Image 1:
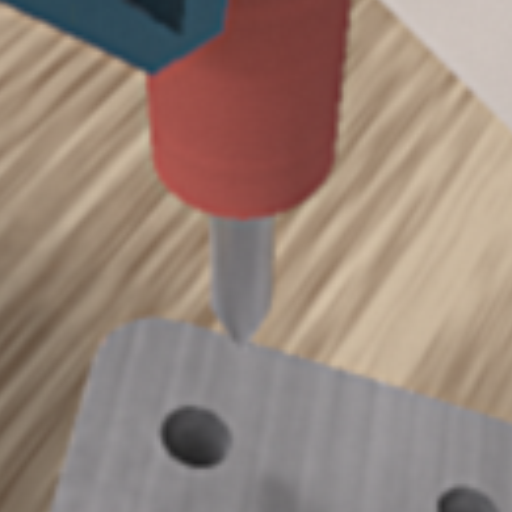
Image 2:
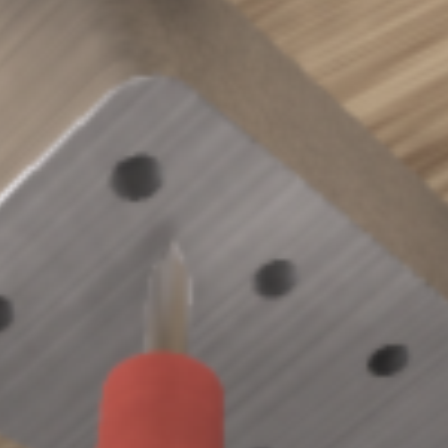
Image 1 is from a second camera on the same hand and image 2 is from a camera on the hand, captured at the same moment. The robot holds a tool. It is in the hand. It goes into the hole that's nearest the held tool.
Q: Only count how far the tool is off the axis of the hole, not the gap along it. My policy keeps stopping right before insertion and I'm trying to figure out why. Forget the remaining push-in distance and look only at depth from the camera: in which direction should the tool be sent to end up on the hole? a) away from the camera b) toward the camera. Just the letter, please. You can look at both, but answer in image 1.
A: b

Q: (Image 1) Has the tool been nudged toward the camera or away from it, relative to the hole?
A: Away from it

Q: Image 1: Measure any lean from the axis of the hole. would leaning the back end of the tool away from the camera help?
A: yes

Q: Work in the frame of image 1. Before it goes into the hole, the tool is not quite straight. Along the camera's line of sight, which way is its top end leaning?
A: Toward the camera
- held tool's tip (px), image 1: x=241, y=348
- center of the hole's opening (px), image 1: x=196, y=436
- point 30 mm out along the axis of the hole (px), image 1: x=302, y=196
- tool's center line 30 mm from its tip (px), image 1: x=244, y=82
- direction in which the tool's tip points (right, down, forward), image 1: [-0.03, 0.35, 0.93]
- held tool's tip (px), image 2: x=172, y=243
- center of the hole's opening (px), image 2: x=137, y=178
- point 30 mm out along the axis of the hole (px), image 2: x=204, y=368
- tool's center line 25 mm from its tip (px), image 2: x=163, y=404
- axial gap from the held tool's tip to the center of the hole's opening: 11.7 mm
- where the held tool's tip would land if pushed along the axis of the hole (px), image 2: x=147, y=175
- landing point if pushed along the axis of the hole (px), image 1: x=205, y=429
